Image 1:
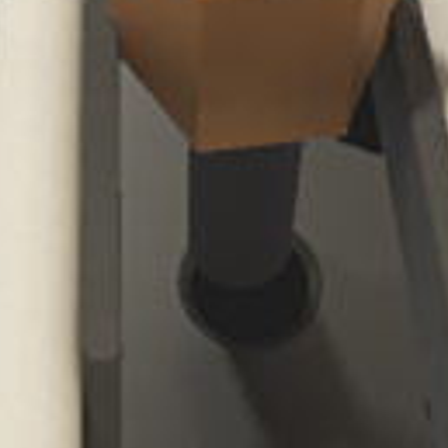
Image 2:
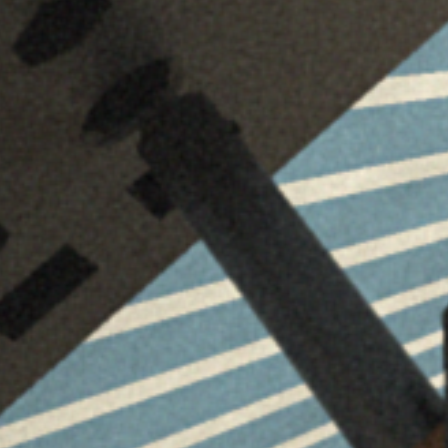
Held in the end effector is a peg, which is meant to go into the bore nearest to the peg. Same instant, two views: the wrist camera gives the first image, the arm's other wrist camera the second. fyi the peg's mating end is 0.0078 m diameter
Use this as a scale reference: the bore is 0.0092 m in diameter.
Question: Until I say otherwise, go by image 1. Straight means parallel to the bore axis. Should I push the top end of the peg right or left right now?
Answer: Right

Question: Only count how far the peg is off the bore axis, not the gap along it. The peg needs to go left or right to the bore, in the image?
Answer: Right

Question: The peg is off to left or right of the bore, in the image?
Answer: Left

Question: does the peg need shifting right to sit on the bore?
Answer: yes

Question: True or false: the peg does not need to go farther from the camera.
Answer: True

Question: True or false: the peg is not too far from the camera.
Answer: False
